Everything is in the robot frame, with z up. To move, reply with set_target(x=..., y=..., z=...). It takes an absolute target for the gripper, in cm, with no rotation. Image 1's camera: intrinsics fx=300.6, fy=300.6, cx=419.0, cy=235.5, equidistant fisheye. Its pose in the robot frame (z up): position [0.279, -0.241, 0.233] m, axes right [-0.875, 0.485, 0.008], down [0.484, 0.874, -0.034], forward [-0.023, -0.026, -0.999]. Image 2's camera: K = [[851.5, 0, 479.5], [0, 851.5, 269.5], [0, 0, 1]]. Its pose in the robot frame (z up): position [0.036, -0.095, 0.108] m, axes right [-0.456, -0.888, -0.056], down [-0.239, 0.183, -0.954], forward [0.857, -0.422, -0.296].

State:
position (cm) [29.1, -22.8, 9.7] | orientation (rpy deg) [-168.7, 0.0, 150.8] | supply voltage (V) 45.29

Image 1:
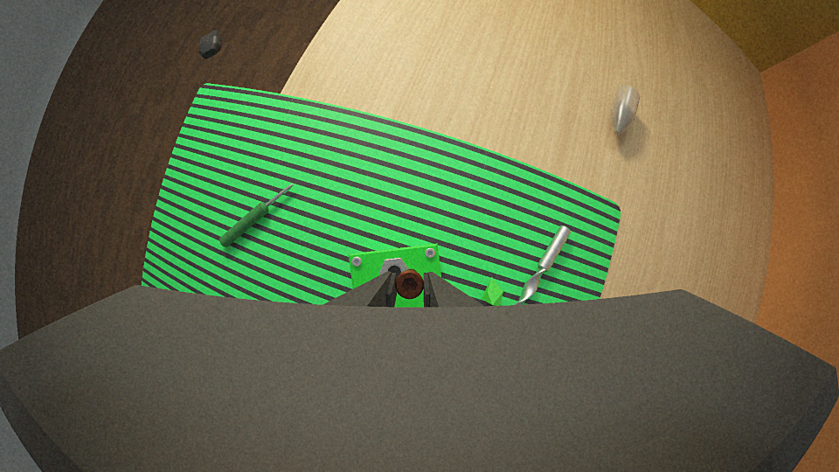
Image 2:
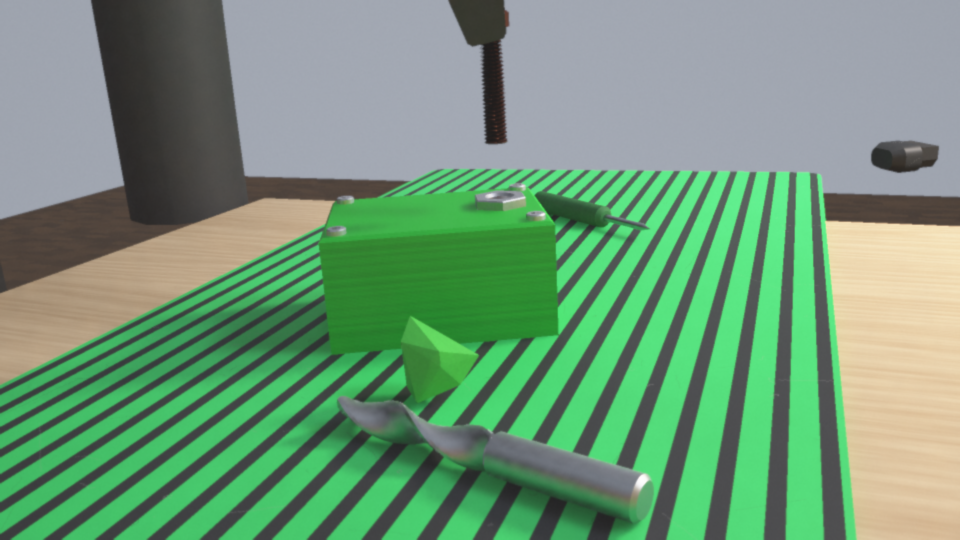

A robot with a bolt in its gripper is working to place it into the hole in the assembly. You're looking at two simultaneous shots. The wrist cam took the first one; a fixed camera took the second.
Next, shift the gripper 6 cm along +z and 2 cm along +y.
set_target(x=29.1, y=-20.8, z=15.7)
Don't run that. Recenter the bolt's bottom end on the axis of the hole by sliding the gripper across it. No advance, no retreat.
set_target(x=30.1, y=-23.3, z=9.7)
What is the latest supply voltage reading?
45.29 V
